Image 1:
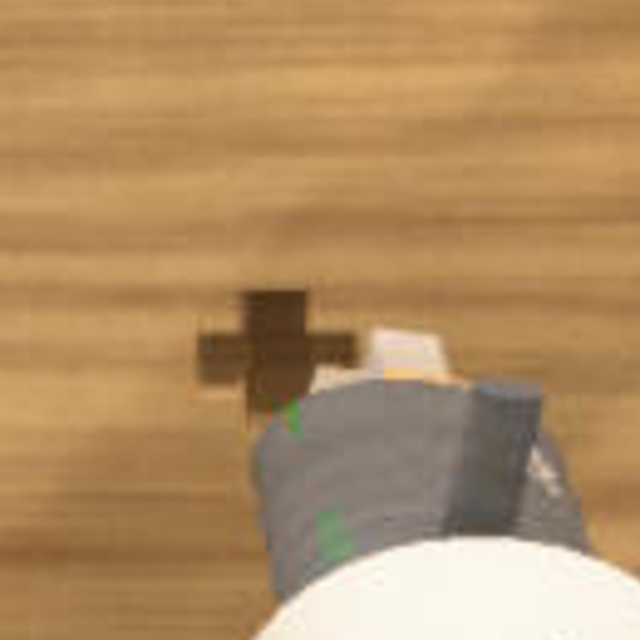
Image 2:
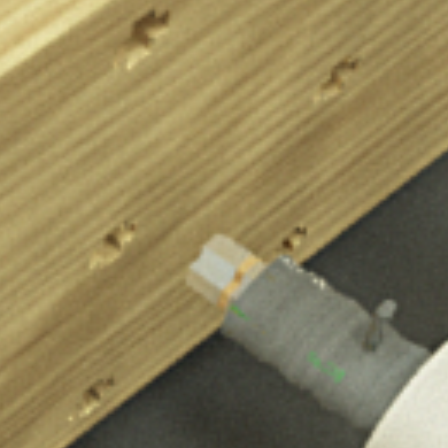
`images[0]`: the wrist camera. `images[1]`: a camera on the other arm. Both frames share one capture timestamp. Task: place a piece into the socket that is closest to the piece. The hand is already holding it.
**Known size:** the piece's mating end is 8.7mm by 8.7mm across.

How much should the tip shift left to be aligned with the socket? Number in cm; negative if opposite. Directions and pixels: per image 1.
0.65

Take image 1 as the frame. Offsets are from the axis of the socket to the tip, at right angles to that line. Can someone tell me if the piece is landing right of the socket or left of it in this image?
It's landing right of it.

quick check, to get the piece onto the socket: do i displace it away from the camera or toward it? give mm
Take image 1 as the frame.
away from the camera, 4.2 mm

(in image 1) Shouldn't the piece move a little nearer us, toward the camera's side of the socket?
No

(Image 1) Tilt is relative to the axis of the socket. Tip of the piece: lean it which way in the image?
Right

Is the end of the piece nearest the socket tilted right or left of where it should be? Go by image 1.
left

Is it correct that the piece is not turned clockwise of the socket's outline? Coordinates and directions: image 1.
No

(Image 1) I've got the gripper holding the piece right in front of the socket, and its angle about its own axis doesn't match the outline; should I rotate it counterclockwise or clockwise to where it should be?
Rotate it 11° counterclockwise.

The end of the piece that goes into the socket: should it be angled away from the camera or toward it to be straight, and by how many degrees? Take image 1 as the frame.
Toward the camera, 3°

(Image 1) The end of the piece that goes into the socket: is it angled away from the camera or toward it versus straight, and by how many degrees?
Away from the camera, 3°
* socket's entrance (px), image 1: (276, 365)
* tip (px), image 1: (389, 402)
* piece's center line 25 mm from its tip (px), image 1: (447, 617)
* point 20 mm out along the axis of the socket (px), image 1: (251, 532)
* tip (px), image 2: (204, 258)
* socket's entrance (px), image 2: (113, 244)
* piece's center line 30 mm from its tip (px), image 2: (376, 378)
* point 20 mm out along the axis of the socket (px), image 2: (208, 337)
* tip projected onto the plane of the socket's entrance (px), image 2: (150, 206)
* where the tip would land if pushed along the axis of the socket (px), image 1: (397, 311)
